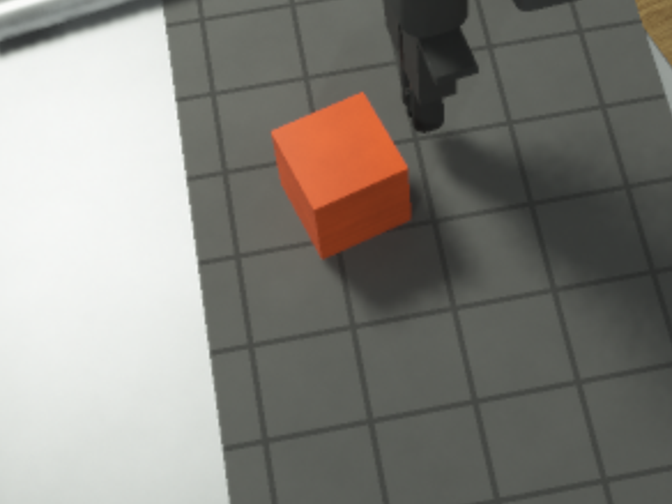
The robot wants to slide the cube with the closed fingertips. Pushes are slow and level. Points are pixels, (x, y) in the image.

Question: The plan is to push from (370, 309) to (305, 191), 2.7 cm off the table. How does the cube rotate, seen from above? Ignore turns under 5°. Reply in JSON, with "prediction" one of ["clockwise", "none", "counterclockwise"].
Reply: {"prediction": "clockwise"}

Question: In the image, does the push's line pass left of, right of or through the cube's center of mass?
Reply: Left of it

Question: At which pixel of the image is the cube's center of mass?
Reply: (342, 176)
